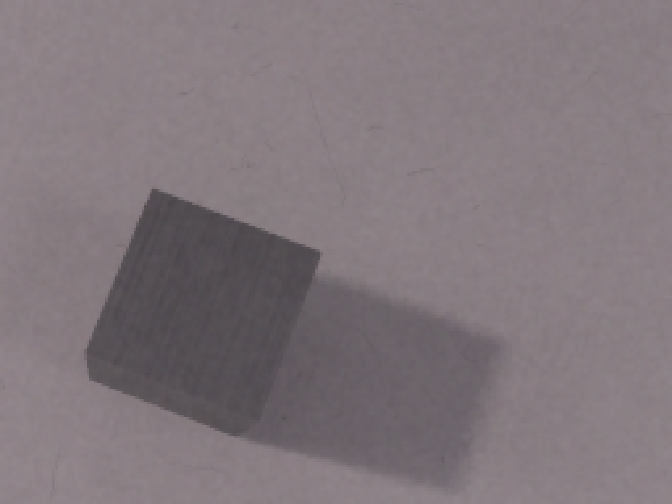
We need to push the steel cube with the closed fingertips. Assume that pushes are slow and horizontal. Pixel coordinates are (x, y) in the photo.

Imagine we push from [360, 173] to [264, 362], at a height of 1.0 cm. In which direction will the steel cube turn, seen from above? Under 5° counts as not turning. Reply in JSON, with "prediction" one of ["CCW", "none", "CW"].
{"prediction": "CW"}
